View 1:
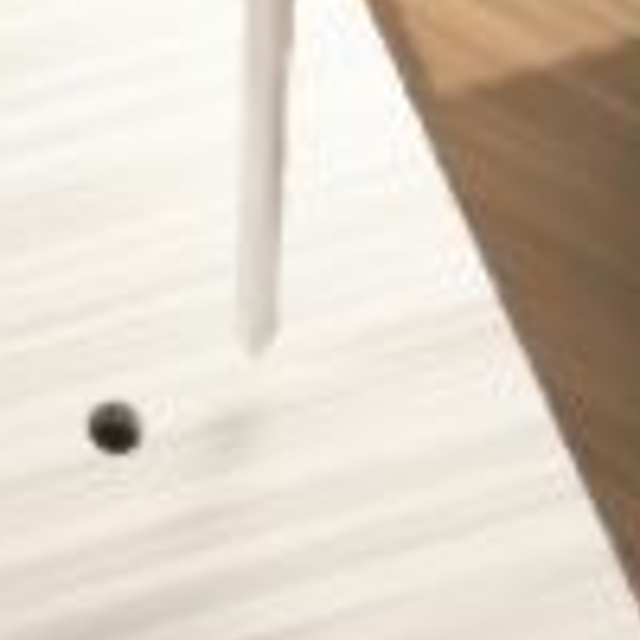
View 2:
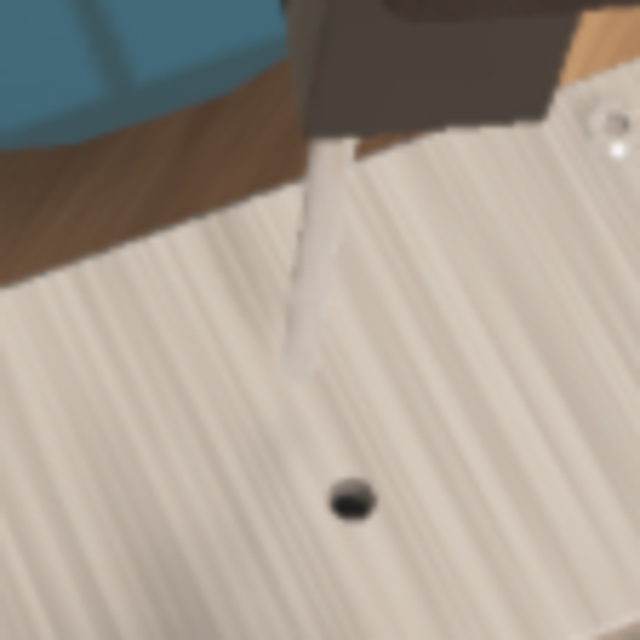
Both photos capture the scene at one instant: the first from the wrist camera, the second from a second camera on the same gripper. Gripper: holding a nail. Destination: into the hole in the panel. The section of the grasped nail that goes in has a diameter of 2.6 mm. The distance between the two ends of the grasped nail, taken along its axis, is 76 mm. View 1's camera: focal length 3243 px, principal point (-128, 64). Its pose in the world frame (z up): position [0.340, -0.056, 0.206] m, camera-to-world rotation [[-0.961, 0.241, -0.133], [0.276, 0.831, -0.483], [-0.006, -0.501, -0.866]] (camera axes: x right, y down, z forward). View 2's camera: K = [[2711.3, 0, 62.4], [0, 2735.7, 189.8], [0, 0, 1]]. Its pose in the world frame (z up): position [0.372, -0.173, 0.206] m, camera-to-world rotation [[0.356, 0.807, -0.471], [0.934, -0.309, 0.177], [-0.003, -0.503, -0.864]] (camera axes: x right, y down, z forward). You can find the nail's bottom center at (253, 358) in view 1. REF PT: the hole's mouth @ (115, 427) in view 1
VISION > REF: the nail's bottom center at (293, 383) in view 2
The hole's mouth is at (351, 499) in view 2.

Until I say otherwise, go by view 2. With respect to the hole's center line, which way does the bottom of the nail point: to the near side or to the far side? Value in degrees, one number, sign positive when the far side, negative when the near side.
+4
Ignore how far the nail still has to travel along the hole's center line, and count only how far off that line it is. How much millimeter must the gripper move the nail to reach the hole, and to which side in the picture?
5.5 mm to the right
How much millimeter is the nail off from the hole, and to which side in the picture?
5.5 mm to the left
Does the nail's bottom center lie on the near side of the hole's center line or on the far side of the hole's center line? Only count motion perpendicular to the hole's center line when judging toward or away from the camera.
far side
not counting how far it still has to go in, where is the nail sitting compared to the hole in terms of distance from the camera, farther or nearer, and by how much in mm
farther, 6.8 mm
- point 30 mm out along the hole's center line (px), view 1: (150, 189)
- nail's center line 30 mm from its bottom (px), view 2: (324, 200)
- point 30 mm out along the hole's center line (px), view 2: (395, 298)
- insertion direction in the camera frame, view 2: [0.00, 0.50, 0.86]
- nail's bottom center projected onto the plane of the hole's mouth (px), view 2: (291, 399)
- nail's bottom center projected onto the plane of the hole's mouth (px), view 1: (249, 376)
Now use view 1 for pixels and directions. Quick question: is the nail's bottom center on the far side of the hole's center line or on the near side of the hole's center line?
far side
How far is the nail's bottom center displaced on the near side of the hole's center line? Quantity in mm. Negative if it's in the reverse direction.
-4.9
